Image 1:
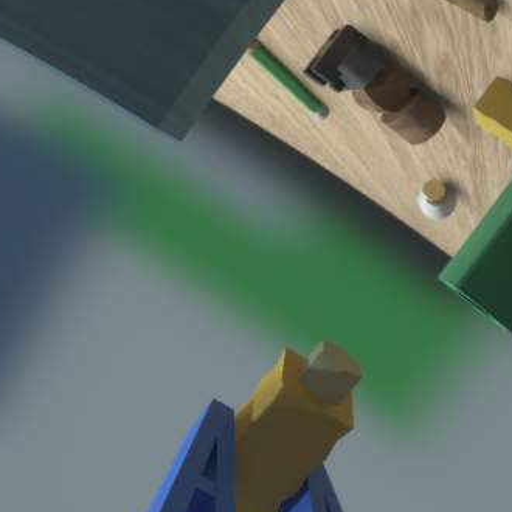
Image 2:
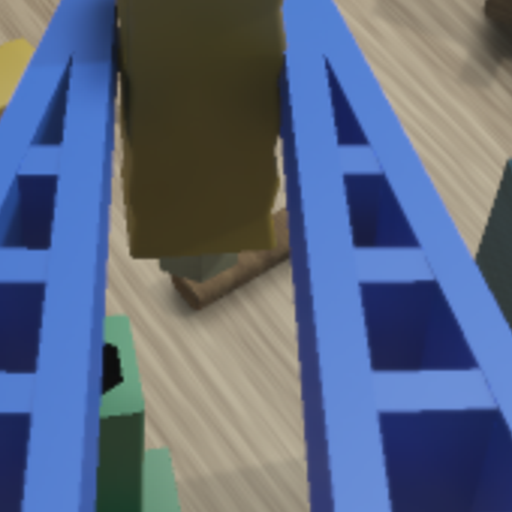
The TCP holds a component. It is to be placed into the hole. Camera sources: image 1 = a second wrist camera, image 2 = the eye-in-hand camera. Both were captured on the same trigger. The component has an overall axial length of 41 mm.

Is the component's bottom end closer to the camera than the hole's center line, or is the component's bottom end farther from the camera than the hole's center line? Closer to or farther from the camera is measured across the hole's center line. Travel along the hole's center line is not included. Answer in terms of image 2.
farther

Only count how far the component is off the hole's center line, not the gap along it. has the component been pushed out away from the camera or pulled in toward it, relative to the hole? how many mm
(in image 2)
pushed out away from the camera, 1.7 mm

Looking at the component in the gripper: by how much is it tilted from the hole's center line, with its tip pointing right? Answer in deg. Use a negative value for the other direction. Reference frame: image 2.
2

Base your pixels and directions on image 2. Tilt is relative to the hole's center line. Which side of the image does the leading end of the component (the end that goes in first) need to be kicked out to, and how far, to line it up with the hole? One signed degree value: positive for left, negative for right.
2°

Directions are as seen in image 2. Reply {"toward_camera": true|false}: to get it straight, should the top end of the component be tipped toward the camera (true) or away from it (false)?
{"toward_camera": true}

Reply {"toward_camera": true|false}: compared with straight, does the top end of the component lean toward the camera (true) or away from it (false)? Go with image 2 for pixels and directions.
{"toward_camera": false}

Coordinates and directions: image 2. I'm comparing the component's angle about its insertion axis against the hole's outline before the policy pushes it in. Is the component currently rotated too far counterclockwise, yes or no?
No.

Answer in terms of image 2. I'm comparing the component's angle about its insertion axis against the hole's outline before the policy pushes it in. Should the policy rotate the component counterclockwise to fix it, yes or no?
Yes.

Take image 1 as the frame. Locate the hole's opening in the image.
x=473, y=304

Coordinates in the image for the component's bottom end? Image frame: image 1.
x=342, y=357

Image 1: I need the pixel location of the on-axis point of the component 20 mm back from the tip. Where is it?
x=273, y=441

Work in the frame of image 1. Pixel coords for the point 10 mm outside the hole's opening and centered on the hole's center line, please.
x=436, y=351

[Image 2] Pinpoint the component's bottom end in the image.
x=195, y=253

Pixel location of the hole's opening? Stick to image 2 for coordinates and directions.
x=84, y=367

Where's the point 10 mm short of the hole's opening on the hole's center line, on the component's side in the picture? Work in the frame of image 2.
x=82, y=320

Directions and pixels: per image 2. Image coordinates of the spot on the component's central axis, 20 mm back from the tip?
x=196, y=97

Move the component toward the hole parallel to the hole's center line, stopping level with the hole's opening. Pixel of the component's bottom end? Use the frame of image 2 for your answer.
x=189, y=356

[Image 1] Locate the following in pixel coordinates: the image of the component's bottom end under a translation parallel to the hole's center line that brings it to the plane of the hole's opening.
x=416, y=259
